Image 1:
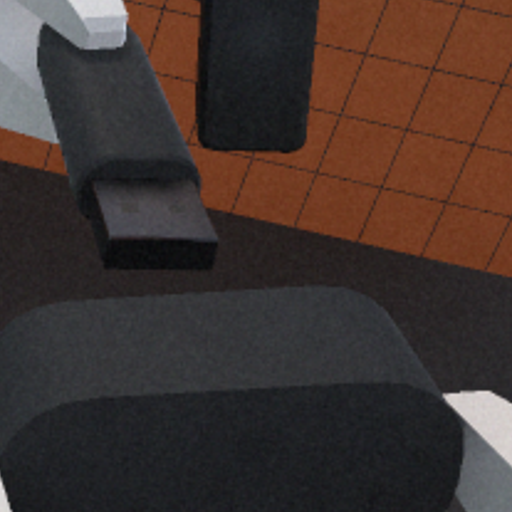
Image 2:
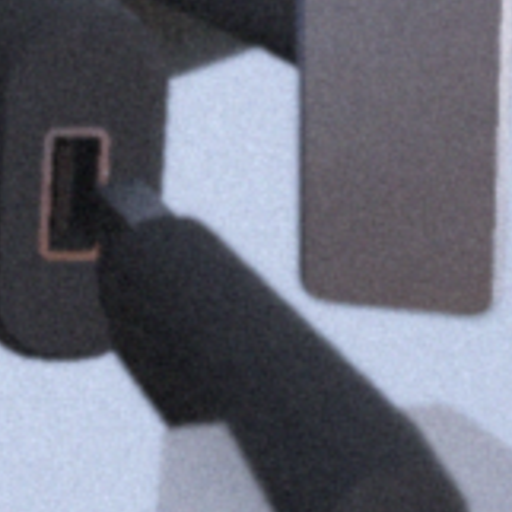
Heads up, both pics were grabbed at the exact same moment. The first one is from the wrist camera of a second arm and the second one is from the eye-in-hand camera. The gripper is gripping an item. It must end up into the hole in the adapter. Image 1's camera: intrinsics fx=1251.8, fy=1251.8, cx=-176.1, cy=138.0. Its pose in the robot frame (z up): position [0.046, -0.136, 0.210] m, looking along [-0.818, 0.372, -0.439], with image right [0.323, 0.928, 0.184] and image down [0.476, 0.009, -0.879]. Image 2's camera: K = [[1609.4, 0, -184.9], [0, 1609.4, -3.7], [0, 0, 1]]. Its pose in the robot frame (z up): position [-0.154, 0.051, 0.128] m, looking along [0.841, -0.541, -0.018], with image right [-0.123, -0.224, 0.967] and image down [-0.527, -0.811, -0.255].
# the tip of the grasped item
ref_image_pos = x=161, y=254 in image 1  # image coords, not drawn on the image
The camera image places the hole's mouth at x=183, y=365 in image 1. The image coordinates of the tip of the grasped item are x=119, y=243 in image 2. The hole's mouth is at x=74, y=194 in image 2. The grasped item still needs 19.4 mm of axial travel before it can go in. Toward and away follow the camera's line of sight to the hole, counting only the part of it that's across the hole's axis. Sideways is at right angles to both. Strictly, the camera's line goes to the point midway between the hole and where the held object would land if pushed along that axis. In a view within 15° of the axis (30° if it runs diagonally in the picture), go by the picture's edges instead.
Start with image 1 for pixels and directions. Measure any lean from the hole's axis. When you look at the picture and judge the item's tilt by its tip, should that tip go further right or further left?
The tip should go further right.

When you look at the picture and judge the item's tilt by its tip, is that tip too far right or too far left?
The tip is too far left.

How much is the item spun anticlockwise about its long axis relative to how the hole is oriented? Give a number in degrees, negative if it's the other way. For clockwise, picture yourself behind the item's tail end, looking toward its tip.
5

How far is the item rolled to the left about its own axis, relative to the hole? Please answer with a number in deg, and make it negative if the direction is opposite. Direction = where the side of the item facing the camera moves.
-5

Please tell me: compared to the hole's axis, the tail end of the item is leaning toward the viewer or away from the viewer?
Toward
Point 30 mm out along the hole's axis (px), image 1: x=121, y=207
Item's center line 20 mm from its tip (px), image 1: x=125, y=156
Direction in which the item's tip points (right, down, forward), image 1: [-0.01, 0.52, -0.85]
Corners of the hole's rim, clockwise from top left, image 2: x=52, y=135, x=101, y=135, x=95, y=252, x=46, y=252
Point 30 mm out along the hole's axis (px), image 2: x=147, y=314
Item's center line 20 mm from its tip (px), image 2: x=199, y=335
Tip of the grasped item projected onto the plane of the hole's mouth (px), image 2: x=75, y=173
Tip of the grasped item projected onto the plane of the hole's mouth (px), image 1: x=207, y=364

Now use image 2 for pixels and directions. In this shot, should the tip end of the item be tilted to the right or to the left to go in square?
It should be tilted to the right.

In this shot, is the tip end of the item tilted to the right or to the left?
It's tilted to the left.
